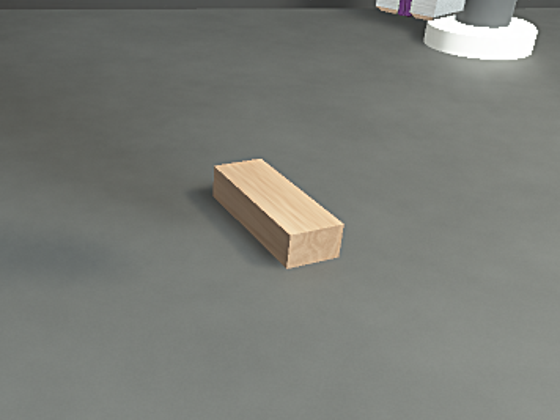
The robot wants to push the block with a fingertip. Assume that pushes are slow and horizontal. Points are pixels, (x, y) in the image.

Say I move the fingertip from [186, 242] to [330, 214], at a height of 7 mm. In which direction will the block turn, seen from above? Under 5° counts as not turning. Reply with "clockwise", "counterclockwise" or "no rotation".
counterclockwise
